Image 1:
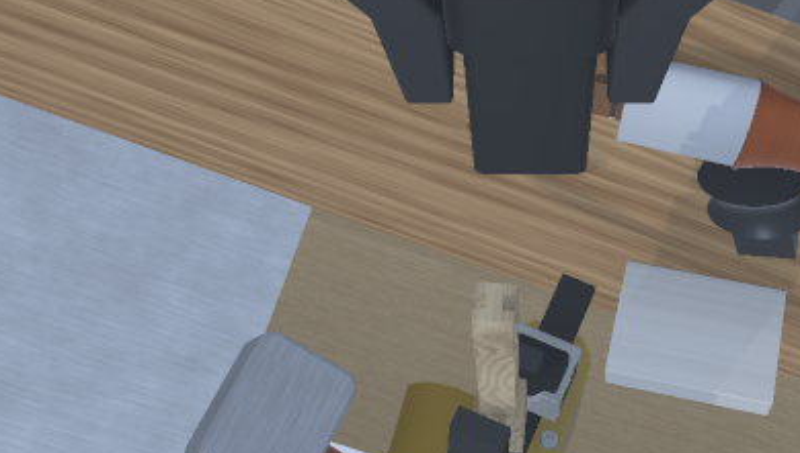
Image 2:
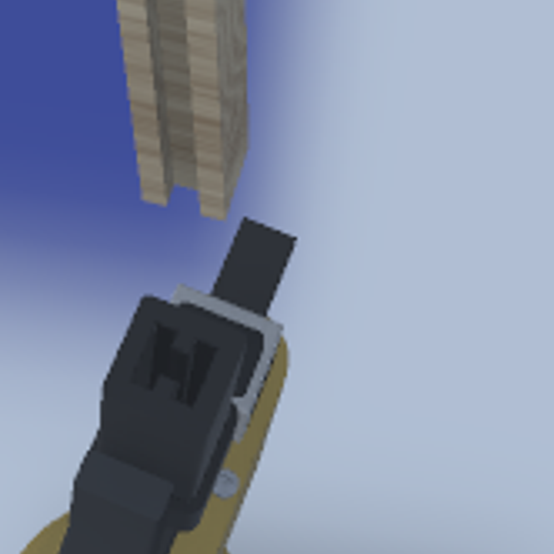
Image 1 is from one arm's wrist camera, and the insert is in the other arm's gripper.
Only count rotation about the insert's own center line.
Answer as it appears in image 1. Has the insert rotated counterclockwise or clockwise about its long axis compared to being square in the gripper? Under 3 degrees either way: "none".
Counterclockwise

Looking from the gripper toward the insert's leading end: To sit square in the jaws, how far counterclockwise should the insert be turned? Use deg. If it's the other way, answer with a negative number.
18

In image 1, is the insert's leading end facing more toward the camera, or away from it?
Toward
